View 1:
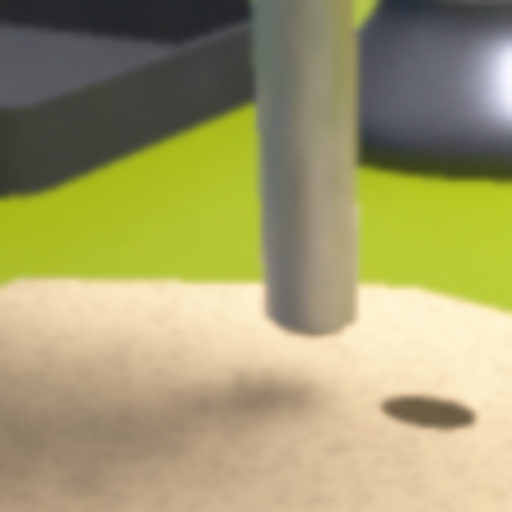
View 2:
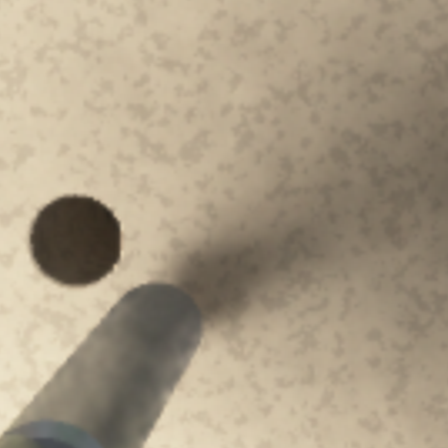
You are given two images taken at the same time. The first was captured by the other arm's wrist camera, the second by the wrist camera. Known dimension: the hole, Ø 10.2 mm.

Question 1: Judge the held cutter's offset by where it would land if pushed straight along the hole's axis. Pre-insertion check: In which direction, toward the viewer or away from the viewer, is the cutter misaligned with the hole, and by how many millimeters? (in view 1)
Away from the viewer, 3.2 mm
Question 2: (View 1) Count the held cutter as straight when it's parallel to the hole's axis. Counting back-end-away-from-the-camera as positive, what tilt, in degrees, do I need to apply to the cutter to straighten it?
2.2 degrees
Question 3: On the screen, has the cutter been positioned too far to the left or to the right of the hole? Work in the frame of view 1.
It has been positioned too far to the left.
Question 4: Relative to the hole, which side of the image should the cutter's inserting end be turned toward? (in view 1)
Left
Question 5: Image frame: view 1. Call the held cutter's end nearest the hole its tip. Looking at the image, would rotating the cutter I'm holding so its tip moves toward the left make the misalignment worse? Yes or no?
No
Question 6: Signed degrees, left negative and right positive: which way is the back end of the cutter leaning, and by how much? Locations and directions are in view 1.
-5.8°
